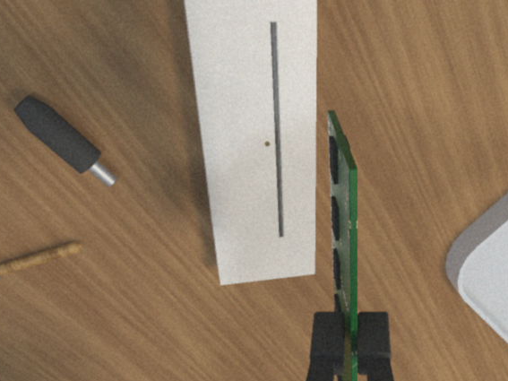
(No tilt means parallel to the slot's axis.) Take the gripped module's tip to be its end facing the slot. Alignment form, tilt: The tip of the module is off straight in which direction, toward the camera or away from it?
The tip is off straight by 2° away from the camera.
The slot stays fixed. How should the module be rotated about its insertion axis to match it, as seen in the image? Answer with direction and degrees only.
clockwise 3 degrees
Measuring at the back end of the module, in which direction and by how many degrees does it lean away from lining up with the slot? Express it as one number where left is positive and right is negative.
+6°
